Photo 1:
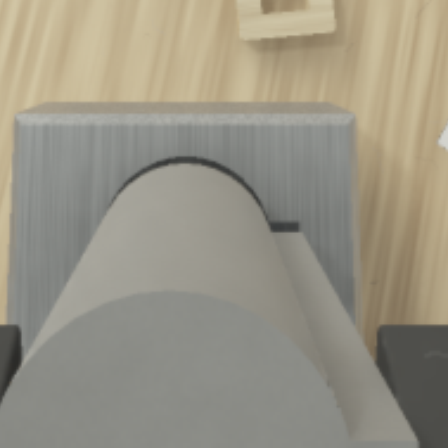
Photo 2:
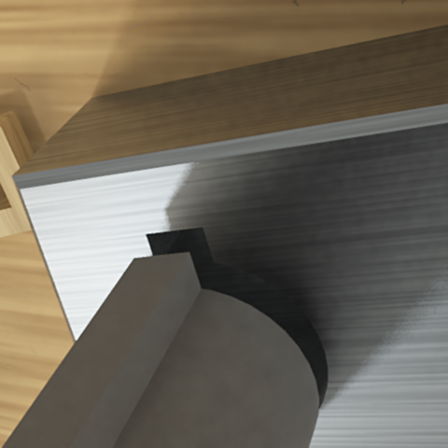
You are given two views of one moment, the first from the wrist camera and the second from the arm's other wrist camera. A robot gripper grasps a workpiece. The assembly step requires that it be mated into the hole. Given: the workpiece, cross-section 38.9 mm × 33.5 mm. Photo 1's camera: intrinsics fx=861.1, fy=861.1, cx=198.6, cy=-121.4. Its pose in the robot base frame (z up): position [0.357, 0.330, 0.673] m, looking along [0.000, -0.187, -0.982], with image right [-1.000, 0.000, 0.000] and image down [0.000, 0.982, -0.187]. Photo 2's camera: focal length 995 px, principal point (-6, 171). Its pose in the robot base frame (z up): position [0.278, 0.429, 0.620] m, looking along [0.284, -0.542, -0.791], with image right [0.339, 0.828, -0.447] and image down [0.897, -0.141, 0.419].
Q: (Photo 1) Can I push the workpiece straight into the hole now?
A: Yes. It's lined up and straight, so guide it straight in.
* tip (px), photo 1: (184, 256)
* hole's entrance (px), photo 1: (185, 246)
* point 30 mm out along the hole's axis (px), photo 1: (182, 289)
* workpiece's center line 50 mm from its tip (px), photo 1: (178, 347)
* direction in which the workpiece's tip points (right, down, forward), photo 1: [0.00, 0.19, 0.98]
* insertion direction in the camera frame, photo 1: [0.00, 0.19, 0.98]
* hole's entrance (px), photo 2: (214, 356)
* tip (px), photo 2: (204, 383)
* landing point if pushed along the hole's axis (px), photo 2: (216, 357)
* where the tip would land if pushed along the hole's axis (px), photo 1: (185, 248)
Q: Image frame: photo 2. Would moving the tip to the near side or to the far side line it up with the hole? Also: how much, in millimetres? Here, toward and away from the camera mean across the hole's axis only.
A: far side, 0.1 mm
